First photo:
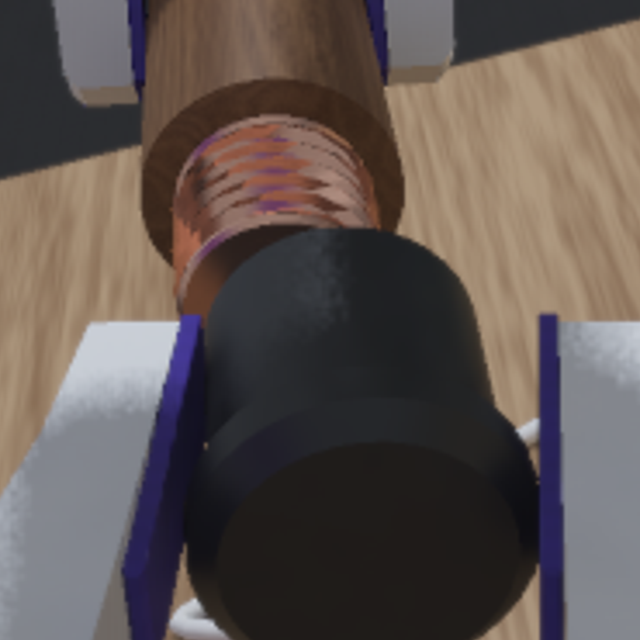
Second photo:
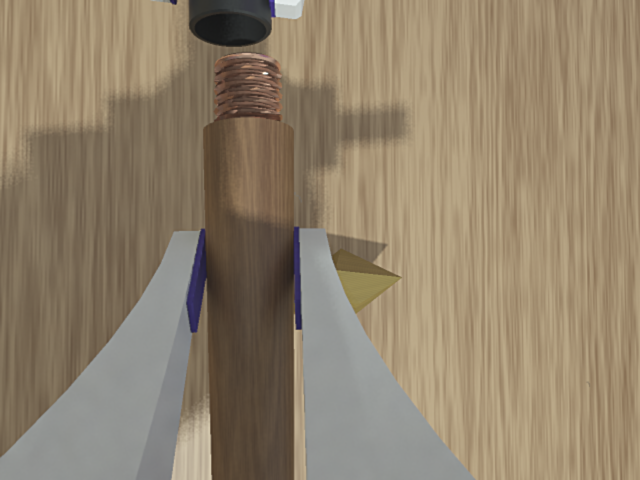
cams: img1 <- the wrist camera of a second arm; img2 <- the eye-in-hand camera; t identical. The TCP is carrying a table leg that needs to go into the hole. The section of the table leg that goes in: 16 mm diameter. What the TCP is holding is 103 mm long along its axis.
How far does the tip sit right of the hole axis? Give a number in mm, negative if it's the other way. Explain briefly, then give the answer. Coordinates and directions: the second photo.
Tip at [247, 64], hole at [230, 30]
Gap along the axis ≈ 7.6 mm
Pushed straight in, it lands at [247, 34]
Its miss has a component of 16.7 px right
Scale that way ≈ 4.31 px/mm
Offset = 16.7 / 4.31 = 3.9 mm
=> 3.9
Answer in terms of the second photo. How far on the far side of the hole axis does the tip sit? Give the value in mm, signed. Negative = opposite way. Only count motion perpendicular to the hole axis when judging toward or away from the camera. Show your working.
The second photo: tip at [247, 64], hole at [230, 30]
The first photo: tip at [283, 307], hole at [341, 340]
Let g be the gap along the axis, d the offset away from the second photo's camera, and s the offset to the right in the second photo
s ≈ 3.9 mm
In the second photo it looks 7.5 mm out along the axis: 0.9 g + 0.43 d - 0.01 s = 7.5
In the first photo it looks 2.9 mm out along the axis: 0.57 g - 0.82 d - 0.03 s = 2.9
Solving: g = 7.6 mm, d = 1.6 mm
=> 1.6
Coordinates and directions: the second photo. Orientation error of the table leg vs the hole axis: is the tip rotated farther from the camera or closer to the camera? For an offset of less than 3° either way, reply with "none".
none
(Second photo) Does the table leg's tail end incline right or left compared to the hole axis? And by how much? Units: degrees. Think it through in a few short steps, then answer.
Tip at [247, 64]
50 mm back along its center line: [250, 278]
If it were straight, that would be at [250, 278]
The difference has a component of 0.0 px right
At about 4.47 px/mm, that's 0.0 / 4.47 = 0.0 mm
Its tail end leans asin(0.0 / 50) = 0° that way
=> 0°
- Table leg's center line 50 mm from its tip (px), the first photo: [256, 9]
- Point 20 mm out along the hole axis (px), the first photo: [322, 194]
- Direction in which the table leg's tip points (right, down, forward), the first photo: [0.16, 0.54, -0.83]
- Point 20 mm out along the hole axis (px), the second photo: [231, 113]
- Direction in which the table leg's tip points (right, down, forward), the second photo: [-0.03, -0.99, 0.12]
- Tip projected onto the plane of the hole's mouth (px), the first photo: [289, 367]
